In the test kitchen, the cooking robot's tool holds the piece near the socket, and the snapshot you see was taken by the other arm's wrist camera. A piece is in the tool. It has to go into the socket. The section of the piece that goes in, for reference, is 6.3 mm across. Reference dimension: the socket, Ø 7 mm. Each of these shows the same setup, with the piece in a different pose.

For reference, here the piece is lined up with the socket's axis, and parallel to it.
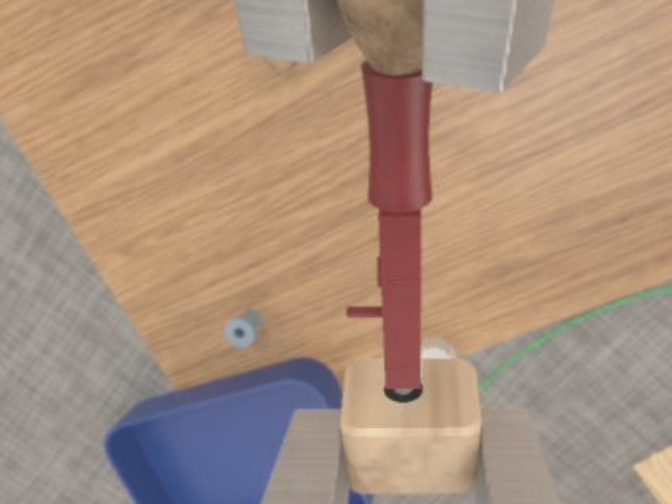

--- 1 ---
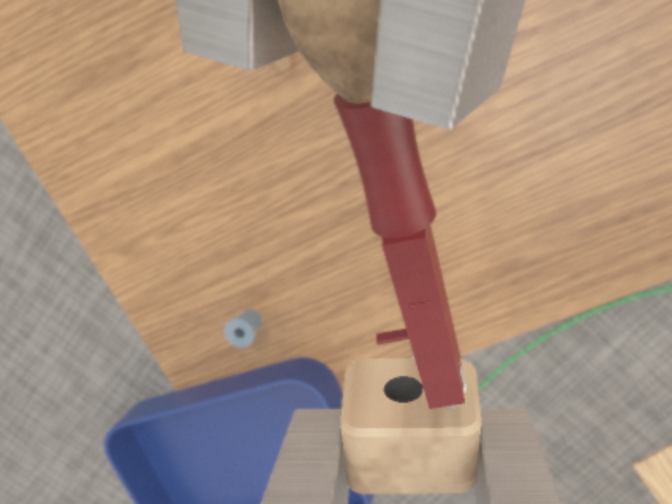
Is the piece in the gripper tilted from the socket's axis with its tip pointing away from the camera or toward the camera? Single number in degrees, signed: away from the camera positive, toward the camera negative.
2.2
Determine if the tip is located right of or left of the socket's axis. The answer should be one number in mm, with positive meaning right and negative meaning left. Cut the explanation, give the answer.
8
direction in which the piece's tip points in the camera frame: [0.21, 0.69, 0.70]

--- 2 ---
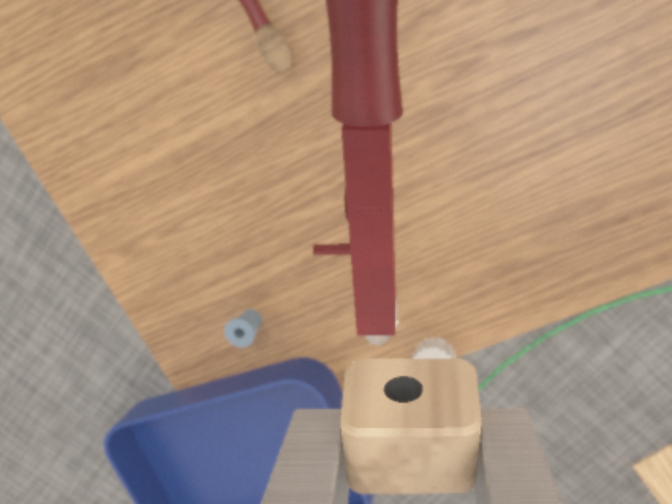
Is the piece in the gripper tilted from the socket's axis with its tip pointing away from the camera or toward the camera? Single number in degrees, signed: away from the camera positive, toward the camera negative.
0.0
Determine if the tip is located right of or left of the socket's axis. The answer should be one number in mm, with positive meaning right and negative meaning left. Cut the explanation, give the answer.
-4
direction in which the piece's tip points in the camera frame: [0.00, 0.73, 0.69]

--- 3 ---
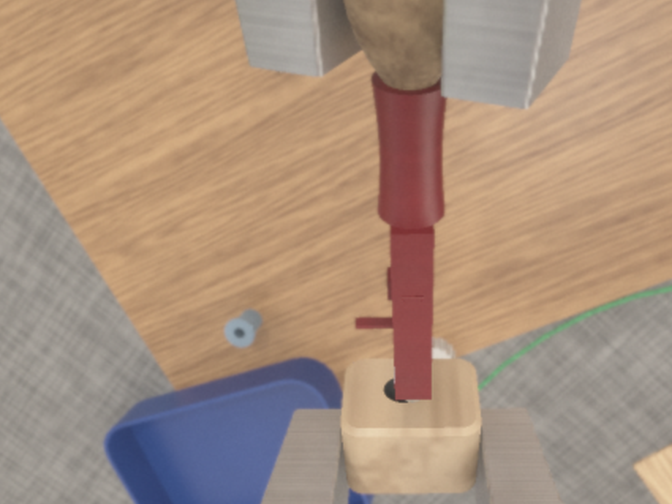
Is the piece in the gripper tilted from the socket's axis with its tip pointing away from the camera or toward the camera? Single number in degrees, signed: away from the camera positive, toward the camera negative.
3.8
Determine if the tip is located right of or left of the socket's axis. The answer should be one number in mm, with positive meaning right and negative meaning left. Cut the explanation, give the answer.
2
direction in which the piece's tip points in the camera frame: [0.00, 0.68, 0.73]

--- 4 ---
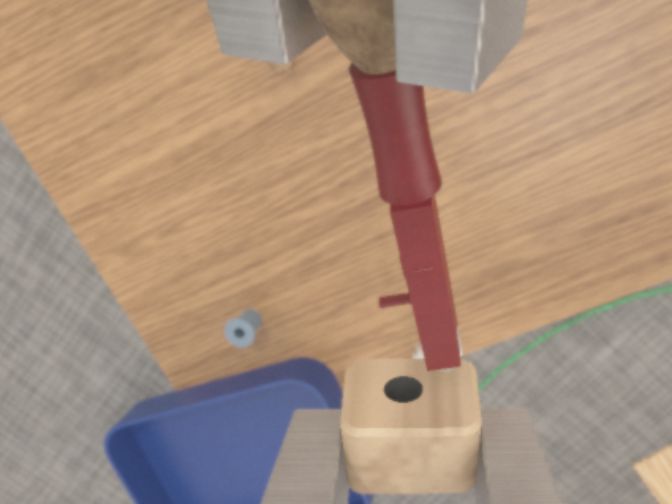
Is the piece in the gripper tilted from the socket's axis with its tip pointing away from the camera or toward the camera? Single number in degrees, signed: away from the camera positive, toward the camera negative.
4.8
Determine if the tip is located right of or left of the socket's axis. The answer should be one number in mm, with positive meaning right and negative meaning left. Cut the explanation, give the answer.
8
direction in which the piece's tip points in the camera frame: [0.17, 0.66, 0.73]

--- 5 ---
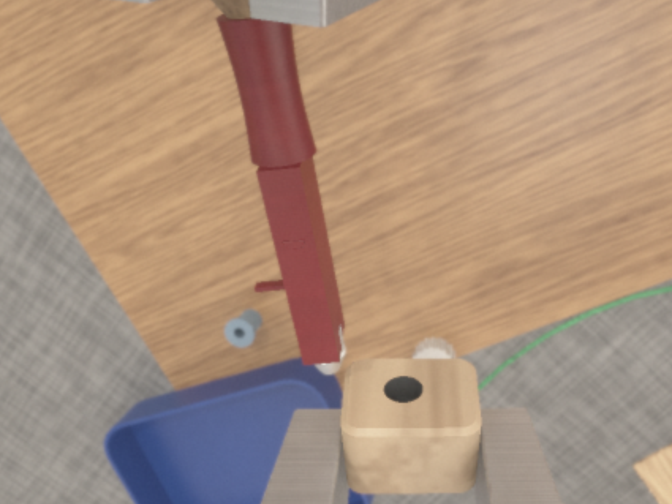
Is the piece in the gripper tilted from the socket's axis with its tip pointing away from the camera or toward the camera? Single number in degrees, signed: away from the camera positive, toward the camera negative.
-5.5
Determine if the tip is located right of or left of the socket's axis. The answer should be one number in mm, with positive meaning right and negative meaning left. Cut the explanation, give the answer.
-12
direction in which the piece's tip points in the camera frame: [0.10, 0.78, 0.62]
